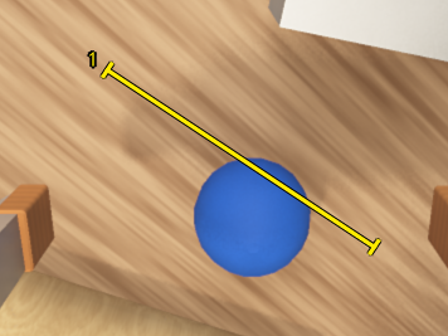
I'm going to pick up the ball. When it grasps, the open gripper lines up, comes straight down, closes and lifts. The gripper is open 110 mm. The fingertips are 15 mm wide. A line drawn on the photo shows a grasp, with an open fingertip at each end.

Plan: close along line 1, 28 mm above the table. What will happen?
It slips out as the fingers close.
